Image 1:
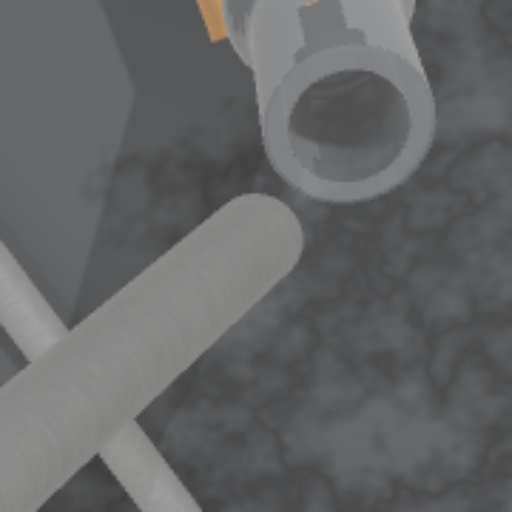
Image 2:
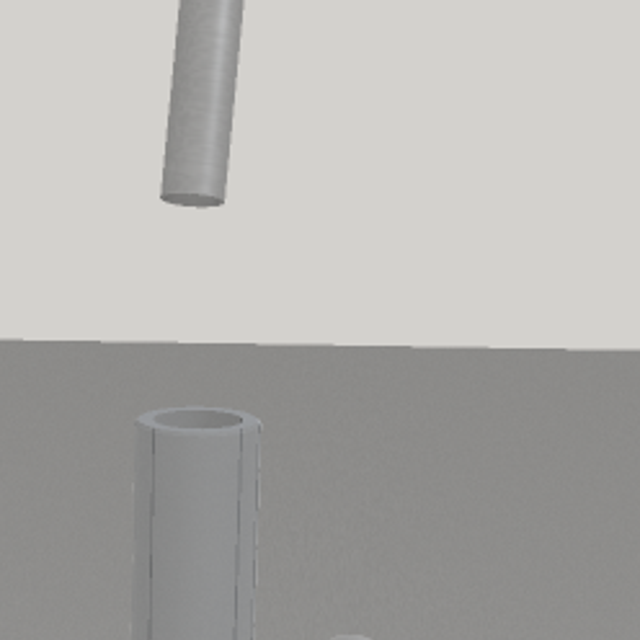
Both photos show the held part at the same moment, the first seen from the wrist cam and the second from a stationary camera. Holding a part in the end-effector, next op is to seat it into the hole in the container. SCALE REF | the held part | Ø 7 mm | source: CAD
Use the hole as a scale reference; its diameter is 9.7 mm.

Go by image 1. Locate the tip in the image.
(256, 238)
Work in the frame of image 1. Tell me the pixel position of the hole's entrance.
(348, 126)
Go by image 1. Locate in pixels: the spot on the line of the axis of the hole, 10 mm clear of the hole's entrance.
(357, 163)
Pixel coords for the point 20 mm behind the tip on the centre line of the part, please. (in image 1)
(166, 317)
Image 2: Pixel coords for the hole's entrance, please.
(197, 419)
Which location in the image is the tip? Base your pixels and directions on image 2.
(192, 200)
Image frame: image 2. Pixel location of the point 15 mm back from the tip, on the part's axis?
(205, 64)
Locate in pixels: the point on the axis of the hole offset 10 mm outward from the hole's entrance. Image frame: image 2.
(200, 328)
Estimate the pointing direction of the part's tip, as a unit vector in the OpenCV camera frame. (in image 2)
[-0.10, 0.99, -0.02]
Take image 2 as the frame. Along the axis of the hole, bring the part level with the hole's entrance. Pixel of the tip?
(187, 403)
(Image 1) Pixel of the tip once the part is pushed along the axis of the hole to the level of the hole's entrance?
(246, 148)
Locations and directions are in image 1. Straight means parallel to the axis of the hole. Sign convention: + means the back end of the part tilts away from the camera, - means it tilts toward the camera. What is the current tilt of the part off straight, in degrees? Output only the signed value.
-7
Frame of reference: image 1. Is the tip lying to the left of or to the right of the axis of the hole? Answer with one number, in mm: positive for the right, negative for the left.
-8.2
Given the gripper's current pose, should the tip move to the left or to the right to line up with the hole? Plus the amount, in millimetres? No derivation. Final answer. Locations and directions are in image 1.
8.2 mm right
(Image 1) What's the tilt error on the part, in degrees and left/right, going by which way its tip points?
18° right
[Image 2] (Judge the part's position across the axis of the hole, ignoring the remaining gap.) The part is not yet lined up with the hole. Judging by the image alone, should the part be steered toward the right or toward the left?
Toward the right
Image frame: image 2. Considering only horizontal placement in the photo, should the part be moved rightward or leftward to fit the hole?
It should be moved rightward.
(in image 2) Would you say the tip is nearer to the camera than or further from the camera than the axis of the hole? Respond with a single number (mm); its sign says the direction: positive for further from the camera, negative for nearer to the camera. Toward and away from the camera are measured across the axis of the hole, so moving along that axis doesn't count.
+8.2
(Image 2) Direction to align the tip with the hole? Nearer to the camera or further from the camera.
Nearer
